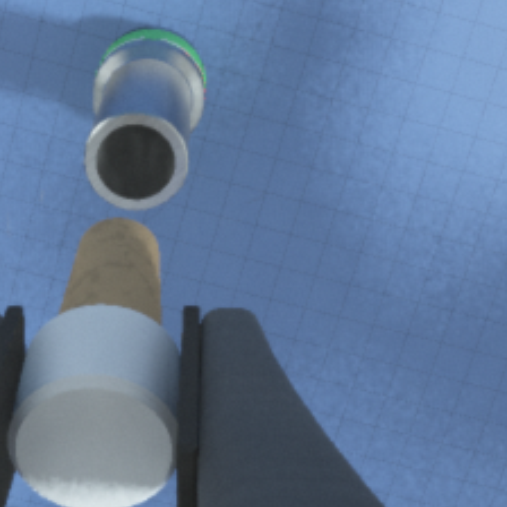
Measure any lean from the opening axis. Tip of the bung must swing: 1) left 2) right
2
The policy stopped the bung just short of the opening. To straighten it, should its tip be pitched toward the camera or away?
Its tip should be pitched away from the camera.
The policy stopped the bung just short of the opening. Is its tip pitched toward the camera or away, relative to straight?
Its tip is pitched toward the camera.
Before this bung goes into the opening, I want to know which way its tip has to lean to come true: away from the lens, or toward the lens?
Away from the lens
